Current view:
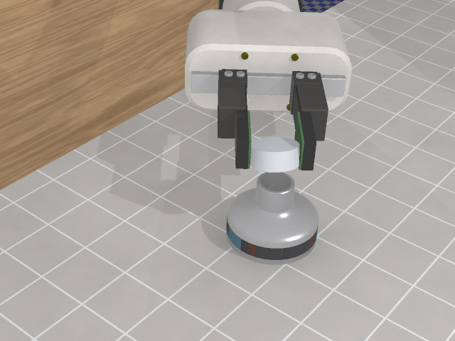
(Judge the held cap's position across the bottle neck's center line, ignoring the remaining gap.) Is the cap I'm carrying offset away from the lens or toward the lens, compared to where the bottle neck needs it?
It's offset toward the lens.
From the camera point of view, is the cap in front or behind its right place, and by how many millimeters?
In front, 4.3 mm
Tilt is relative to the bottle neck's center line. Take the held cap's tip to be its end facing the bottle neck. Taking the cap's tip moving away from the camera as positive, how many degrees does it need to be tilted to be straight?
16°
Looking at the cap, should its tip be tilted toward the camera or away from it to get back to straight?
away
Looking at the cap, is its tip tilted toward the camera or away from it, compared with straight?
toward
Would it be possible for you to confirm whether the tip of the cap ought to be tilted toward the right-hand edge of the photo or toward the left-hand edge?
It ought to be tilted toward the left-hand edge.
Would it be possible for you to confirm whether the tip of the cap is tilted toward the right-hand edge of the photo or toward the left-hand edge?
It is tilted toward the right-hand edge.
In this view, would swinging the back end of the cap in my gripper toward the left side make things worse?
Yes
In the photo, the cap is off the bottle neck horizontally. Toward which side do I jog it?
The right side
